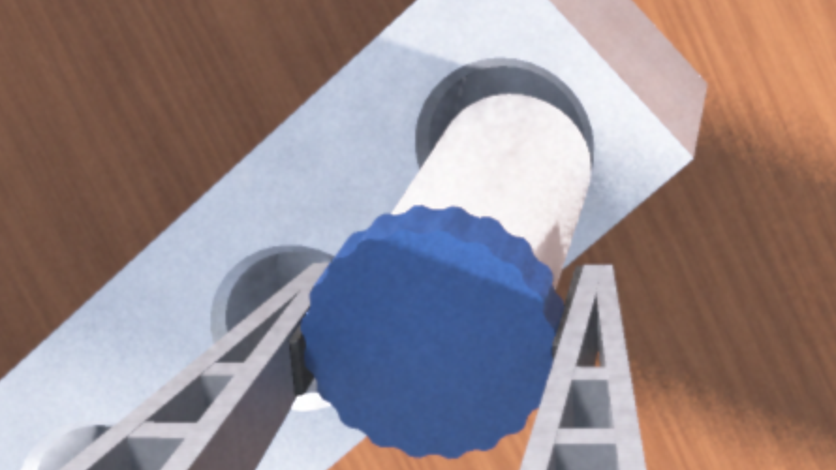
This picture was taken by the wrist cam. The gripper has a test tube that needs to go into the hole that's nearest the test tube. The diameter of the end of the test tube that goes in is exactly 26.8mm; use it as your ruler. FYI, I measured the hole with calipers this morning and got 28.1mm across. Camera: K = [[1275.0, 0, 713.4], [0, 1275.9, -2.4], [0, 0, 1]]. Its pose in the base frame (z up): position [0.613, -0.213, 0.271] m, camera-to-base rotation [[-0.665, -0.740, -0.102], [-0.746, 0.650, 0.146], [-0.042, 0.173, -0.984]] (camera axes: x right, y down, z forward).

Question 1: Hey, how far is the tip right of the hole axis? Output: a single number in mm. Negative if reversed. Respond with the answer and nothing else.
2.4
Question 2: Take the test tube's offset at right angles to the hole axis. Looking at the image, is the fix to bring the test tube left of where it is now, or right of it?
The fix is to bring it left.
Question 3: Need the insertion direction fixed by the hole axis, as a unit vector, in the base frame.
[0.00, 0.00, -1.00]
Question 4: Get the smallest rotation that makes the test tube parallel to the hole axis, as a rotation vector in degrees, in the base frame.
[3, 4, 0]
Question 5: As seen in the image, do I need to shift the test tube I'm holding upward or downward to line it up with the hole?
upward
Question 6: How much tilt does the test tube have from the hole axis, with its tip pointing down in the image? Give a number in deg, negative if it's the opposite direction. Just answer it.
-5
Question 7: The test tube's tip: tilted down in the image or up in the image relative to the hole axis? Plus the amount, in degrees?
Up, 5°
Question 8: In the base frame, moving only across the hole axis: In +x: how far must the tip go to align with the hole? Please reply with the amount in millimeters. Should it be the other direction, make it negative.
3.6
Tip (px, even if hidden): [515, 164]
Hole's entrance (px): [504, 145]
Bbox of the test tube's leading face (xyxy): [448, 100, 583, 227]
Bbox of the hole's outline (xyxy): [426, 68, 582, 221]
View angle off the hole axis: 20°
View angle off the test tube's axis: 25°
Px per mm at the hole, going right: 5.6
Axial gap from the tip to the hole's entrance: 2.2 mm
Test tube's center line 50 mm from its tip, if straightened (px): [444, 274]
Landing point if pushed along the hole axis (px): [518, 160]
